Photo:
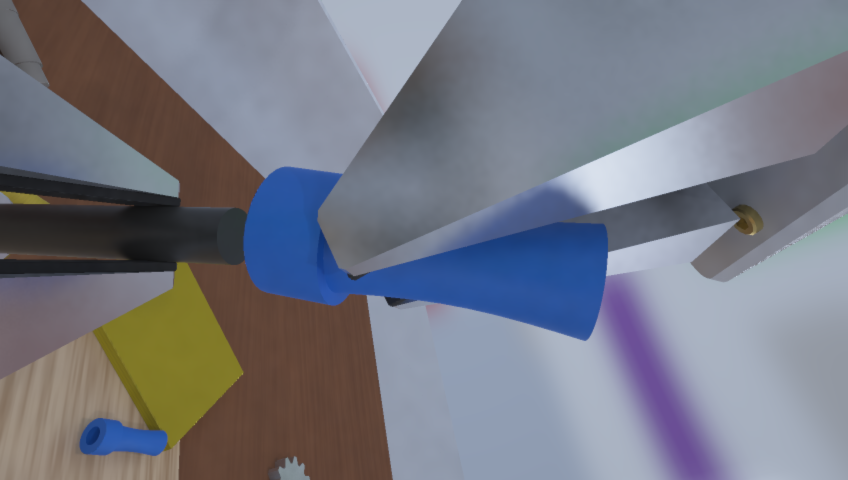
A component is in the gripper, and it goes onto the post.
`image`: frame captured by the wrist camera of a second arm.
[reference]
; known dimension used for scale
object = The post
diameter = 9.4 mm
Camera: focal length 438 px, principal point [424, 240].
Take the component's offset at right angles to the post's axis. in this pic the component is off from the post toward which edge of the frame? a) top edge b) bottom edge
a
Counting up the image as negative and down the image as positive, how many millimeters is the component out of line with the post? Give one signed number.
-1 mm
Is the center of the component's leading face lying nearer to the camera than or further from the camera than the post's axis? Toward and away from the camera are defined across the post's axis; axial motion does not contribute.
Nearer
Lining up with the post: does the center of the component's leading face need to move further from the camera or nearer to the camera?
Further
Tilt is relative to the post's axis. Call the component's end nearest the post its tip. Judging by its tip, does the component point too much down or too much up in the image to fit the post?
up
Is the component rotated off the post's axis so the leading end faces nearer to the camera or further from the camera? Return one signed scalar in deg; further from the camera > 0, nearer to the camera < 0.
-1
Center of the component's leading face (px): [281, 229]
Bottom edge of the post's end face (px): [235, 265]
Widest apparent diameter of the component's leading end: 128 px
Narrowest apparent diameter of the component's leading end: 66 px
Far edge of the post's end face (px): [253, 236]
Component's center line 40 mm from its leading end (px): [554, 275]
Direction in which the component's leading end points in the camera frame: [-0.97, -0.16, 0.20]
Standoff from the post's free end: 11 mm
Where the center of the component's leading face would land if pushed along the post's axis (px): [219, 227]
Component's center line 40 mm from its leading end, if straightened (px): [559, 238]
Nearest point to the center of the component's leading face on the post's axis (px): [294, 238]
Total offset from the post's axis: 4 mm
